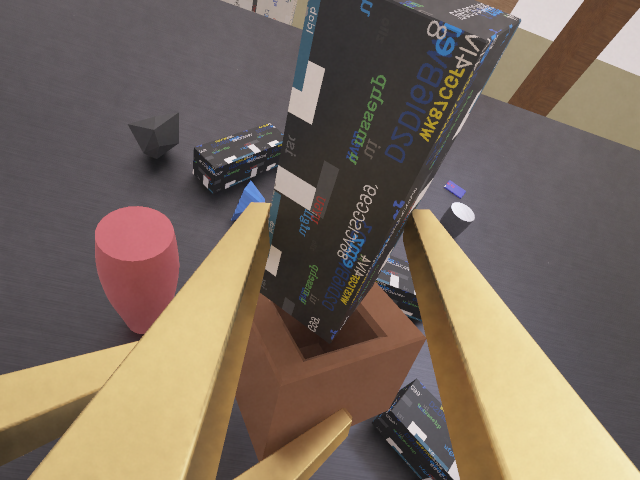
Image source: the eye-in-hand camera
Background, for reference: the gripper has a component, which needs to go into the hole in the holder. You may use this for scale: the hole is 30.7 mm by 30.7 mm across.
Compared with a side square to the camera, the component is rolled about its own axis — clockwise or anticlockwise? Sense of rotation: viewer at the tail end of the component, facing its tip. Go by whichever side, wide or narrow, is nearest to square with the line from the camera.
clockwise
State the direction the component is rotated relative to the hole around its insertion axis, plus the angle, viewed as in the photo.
counterclockwise, 30.8°
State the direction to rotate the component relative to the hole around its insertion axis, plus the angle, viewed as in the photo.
clockwise, 30.8°
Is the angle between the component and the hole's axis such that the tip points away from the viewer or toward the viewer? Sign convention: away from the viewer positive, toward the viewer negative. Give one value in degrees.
12.9
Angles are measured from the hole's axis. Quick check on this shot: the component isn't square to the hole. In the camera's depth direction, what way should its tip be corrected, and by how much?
Toward the camera, 12.9°
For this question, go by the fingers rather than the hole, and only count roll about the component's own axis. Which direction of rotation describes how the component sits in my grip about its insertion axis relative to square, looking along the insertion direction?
Clockwise
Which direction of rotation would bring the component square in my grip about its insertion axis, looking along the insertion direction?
Counterclockwise
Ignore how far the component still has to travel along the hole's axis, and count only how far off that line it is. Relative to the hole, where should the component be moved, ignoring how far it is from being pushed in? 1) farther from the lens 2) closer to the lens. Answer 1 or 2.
1
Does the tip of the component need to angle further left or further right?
Further right
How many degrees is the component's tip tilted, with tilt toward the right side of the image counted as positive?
-3.8°
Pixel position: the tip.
(316, 288)
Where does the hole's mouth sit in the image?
(324, 312)
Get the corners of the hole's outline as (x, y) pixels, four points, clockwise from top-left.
(270, 292), (337, 280), (380, 333), (306, 355)
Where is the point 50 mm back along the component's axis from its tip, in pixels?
(360, 172)
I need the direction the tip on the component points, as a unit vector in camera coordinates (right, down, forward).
[-0.23, 0.68, 0.70]
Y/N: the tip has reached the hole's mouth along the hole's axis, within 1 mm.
no
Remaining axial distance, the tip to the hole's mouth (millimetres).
12 mm
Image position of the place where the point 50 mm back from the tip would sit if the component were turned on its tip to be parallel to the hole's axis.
(354, 151)
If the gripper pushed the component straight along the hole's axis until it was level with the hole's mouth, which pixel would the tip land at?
(310, 312)
